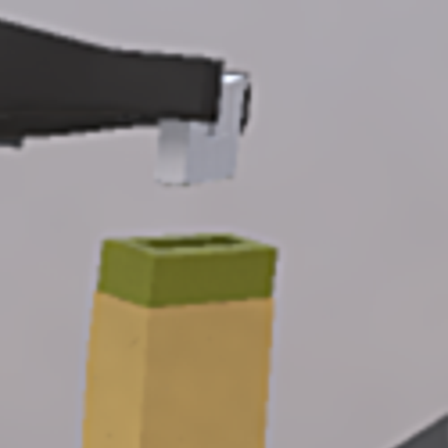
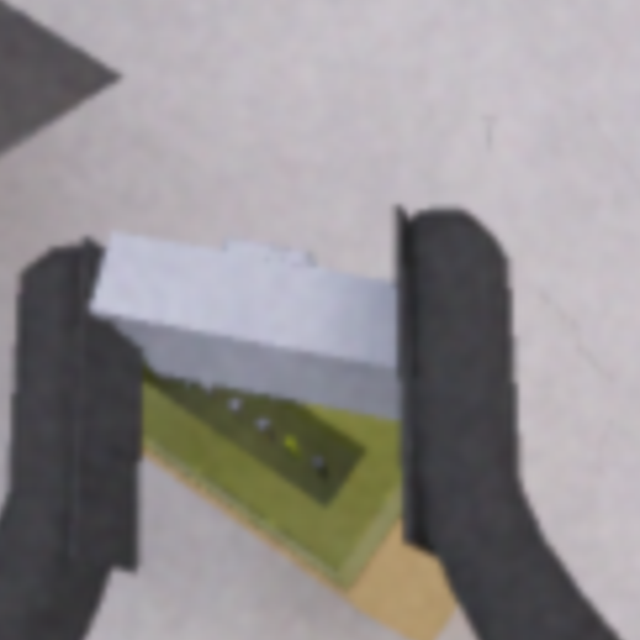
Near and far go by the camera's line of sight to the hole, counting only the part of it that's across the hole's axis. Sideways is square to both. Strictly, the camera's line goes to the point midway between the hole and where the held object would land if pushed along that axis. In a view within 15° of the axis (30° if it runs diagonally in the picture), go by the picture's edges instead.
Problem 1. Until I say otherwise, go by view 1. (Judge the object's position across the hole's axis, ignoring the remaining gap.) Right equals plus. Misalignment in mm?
-0.7 mm
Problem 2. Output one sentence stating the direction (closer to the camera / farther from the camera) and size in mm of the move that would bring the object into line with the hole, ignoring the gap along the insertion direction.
Move it 5.5 mm farther from the camera.
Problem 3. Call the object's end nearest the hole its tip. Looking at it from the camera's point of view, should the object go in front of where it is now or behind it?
behind
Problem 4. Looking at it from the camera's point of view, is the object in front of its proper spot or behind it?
front
